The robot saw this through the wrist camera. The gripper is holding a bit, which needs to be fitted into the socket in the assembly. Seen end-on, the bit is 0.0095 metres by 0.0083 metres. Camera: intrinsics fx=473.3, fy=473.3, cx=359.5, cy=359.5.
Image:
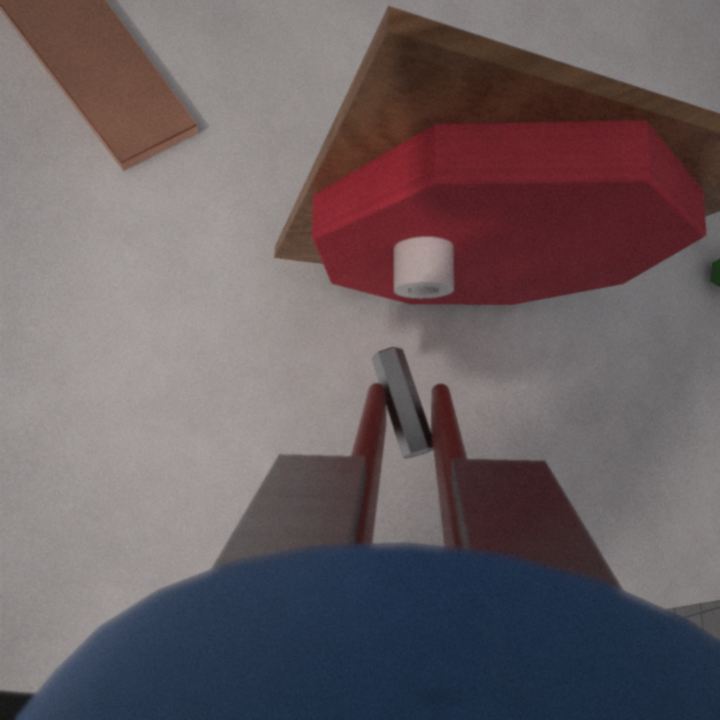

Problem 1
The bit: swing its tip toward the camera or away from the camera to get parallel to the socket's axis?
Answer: Toward
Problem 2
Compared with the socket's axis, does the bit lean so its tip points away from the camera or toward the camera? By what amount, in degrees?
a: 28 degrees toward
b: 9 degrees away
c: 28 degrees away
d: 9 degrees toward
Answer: b
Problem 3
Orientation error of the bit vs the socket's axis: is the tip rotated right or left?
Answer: Left
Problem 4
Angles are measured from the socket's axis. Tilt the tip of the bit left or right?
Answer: Right
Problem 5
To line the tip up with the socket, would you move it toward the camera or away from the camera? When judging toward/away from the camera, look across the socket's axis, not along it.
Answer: Toward
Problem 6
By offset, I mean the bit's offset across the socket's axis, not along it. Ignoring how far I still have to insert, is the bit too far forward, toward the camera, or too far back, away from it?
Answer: It's too far back.
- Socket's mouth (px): x=423, y=290
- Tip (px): x=386, y=352
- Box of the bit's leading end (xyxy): [373, 346, 399, 357]
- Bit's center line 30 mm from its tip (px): x=419, y=453
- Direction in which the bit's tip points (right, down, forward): [-0.28, -0.91, 0.30]
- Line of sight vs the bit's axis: 73 degrees
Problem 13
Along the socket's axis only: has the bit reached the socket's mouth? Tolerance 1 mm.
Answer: No
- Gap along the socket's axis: 17 mm
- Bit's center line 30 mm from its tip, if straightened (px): x=385, y=458
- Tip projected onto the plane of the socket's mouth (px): x=387, y=294
